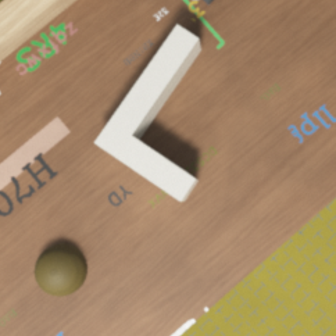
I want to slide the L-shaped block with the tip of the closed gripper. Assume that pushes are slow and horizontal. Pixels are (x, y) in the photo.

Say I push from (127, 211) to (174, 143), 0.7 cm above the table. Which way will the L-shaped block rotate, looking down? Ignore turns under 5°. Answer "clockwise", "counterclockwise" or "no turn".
counterclockwise
